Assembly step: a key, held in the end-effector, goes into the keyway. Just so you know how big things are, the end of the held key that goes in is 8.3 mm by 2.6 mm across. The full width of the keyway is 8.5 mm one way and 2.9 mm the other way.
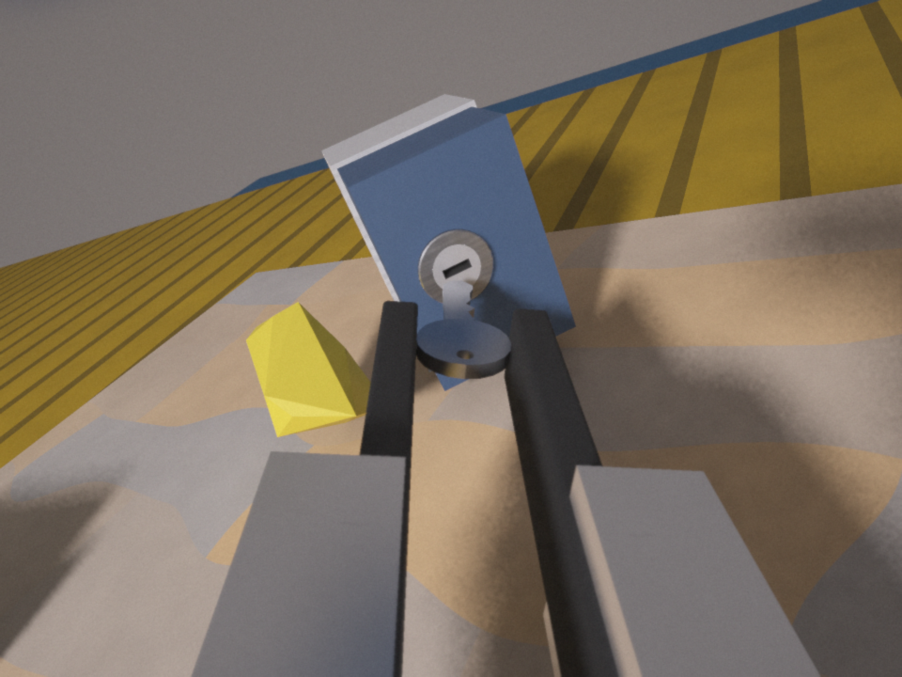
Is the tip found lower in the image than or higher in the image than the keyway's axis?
lower

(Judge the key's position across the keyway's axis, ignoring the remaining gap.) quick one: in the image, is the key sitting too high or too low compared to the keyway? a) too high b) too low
b

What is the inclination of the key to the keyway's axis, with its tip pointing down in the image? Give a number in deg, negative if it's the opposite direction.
-5

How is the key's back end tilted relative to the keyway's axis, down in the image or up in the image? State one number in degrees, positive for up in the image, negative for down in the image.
-5

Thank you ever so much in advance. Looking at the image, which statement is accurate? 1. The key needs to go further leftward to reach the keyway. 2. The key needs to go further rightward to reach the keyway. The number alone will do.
2

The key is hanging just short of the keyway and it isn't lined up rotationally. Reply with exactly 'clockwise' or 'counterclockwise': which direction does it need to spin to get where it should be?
counterclockwise

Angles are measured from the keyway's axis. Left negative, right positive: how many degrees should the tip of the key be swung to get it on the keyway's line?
-13°

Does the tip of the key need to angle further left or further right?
Further left

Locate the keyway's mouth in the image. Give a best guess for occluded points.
(457, 268)

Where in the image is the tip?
(457, 284)

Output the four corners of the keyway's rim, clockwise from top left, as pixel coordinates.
(441, 270), (468, 258), (472, 266), (445, 279)

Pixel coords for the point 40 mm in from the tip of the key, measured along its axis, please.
(464, 357)

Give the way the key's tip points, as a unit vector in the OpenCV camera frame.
[-0.03, -0.48, 0.88]

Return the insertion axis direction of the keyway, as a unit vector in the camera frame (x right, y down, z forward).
[-0.25, -0.39, 0.89]

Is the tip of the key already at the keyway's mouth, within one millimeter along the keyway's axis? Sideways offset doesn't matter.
no

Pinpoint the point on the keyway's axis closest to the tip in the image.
(463, 275)

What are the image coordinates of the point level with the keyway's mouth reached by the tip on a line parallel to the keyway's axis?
(451, 277)

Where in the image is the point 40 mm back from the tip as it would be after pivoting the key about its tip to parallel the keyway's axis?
(504, 341)
